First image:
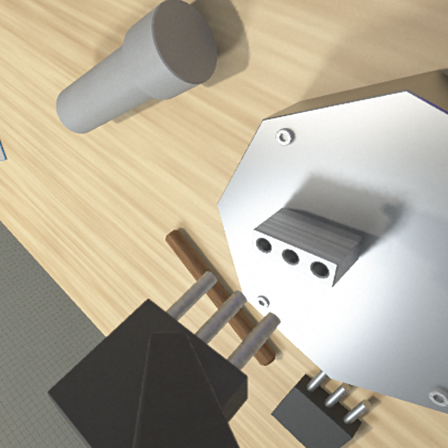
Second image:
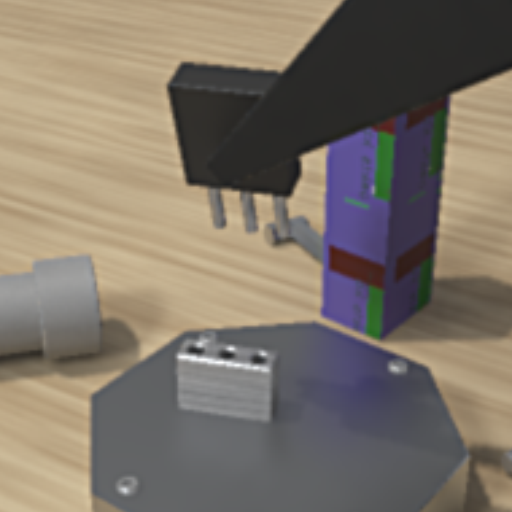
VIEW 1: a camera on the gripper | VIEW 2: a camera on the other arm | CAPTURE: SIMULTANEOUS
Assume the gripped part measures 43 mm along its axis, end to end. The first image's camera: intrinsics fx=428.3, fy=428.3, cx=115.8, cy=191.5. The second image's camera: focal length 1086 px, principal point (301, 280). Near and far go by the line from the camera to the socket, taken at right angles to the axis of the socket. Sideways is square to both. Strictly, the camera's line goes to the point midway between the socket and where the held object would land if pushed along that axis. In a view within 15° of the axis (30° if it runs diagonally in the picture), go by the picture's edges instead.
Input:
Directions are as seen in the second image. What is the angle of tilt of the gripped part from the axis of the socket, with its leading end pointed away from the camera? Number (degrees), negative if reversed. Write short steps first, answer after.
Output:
If it were straight, the gripped part would be seen about 62° from end-on
It's seen about 49° from end-on
Its rear end leans 62 - 49 = 13° toward the camera, so its leading end points away from the camera
=> 13

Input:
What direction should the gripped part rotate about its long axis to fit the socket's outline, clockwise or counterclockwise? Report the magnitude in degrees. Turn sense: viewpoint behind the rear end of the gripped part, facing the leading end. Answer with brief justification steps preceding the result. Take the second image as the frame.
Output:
Across its leading end, its midline runs from (214, 224) to (289, 234)
Matched to the socket, that would run from (213, 226) to (290, 232)
So it's rolled about 4° clockwise
=> Counterclockwise, 4°

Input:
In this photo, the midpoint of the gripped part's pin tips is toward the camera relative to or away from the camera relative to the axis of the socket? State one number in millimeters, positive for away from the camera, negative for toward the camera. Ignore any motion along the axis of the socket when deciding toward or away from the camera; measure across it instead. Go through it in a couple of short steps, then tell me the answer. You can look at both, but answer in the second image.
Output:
The second image: leading end at (251, 229), socket at (227, 353)
The first image: leading end at (241, 296), socket at (290, 257)
Let g be the gap along the axis, d the offset away from the second image's camera, and s the offset to the right in the second image
s ≈ 6.1 mm
In the second image it looks 29.2 mm out along the axis: 0.82 g + 0.57 d - 0.01 s = 29.2
In the first image it looks 13.2 mm out along the axis: 0.66 g - 0.53 d - 0.52 s = 13.2
Solving: g = 30.6 mm, d = 7.3 mm
=> 7.3

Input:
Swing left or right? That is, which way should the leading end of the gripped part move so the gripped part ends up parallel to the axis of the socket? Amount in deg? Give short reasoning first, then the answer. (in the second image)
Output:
Leading end at (251, 229)
30 mm back along its center line: (236, 126)
If it were straight, that would be at (251, 110)
The difference has a component of 15.5 px left
At about 4.54 px/mm, that's 15.5 / 4.54 = 3.4 mm
Its rear end leans asin(3.4 / 30) = 7° that way, so its leading end points right
=> Left, 7°
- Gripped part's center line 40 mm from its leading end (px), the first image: (103, 442)
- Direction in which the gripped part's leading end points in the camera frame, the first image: [0.73, -0.55, 0.40]
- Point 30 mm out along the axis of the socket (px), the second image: (226, 246)
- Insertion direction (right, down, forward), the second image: [-0.02, 0.86, 0.51]
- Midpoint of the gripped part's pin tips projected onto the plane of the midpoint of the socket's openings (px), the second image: (252, 336)
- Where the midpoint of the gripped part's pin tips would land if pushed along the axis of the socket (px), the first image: (309, 236)

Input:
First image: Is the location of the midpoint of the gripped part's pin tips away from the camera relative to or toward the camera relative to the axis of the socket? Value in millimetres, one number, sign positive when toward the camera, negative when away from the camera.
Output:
9.5
